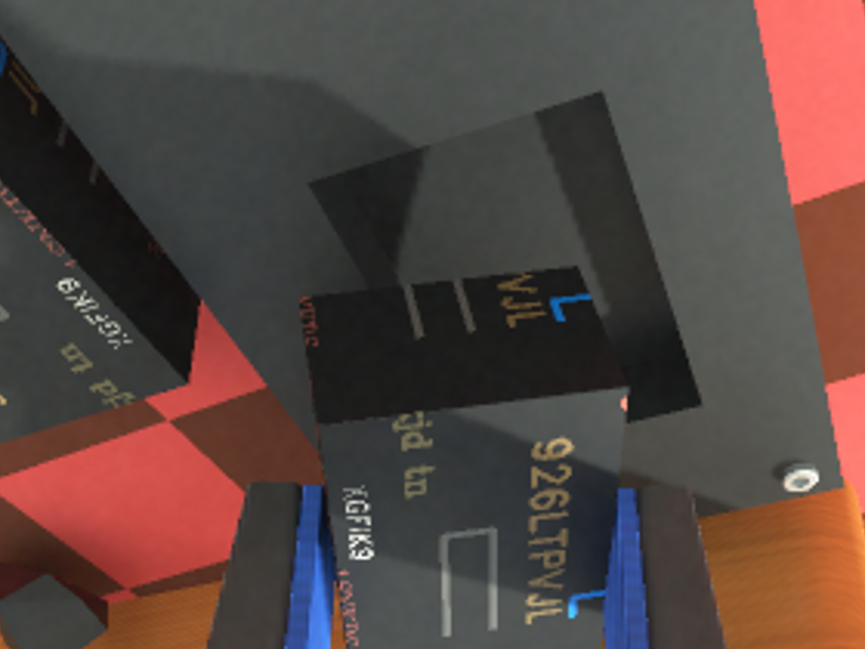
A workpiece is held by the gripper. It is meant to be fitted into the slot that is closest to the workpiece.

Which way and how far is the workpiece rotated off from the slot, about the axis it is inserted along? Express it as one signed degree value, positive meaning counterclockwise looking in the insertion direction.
-20°
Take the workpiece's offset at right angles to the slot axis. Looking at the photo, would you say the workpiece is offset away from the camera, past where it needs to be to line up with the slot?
Yes
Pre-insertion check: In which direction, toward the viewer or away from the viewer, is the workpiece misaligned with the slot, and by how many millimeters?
Away from the viewer, 14 mm
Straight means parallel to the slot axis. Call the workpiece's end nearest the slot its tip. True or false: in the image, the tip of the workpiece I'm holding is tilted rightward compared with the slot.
False
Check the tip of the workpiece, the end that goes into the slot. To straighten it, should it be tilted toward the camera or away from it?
Toward the camera
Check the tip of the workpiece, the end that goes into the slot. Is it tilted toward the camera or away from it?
Away from it
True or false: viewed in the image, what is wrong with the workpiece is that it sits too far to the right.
False
